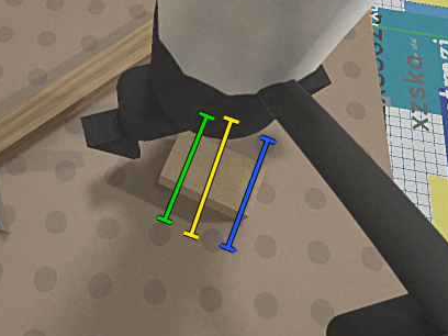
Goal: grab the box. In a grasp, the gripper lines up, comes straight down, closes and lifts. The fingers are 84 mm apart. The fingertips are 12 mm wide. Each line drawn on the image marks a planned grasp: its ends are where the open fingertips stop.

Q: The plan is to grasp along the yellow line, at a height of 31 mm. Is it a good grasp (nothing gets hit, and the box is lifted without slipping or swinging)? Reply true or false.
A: false
